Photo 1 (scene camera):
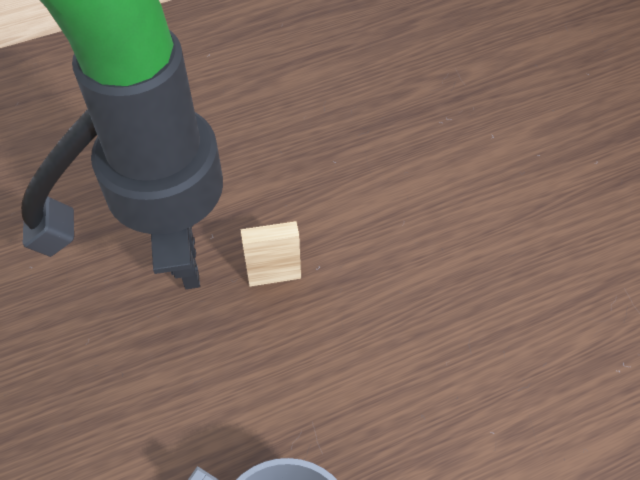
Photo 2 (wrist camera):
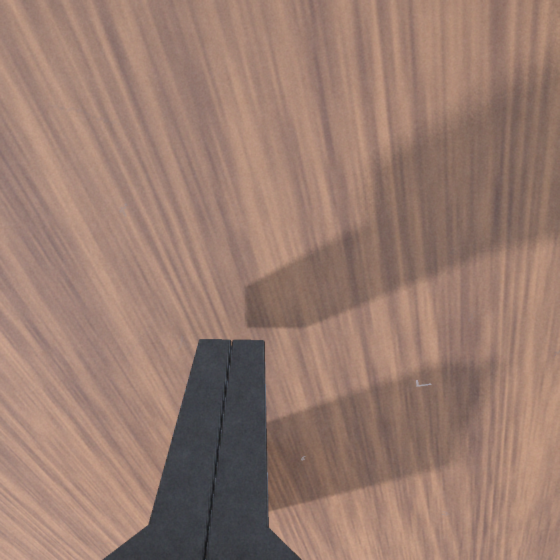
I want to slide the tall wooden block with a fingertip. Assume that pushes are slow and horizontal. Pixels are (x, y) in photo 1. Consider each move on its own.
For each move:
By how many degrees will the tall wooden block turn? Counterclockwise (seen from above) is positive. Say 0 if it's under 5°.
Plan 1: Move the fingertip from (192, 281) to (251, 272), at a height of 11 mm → 0
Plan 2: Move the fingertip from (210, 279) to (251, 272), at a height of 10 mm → 0
